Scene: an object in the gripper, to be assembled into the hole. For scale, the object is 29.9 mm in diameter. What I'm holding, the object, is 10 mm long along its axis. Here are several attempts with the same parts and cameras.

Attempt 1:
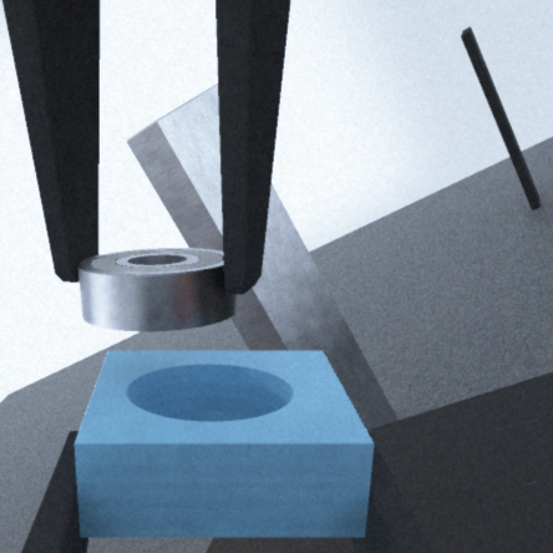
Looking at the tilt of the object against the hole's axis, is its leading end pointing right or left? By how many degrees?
2° right
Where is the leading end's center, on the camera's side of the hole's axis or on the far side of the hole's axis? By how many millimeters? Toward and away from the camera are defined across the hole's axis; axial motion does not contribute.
13.9 mm to the far side
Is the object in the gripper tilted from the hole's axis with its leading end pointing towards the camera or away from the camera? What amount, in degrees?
1° towards
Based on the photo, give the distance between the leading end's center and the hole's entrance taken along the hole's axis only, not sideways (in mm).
11.1

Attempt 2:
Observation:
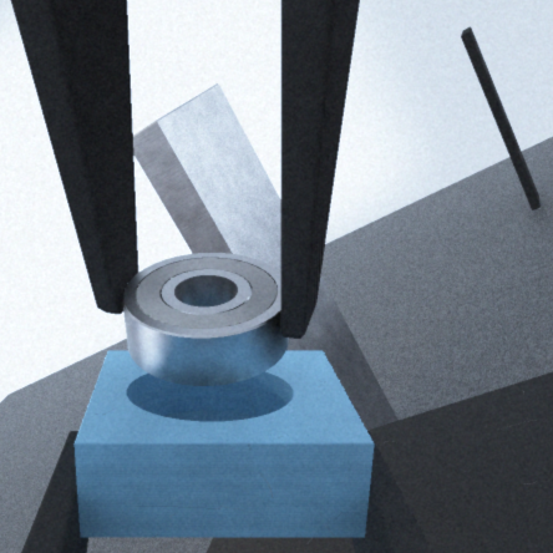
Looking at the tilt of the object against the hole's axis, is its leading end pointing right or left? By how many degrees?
2° right
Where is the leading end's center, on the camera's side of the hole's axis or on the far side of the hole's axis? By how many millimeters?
5.9 mm to the far side
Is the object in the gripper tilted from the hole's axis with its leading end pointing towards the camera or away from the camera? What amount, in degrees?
17° away
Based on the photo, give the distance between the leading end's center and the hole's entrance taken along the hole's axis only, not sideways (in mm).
8.1
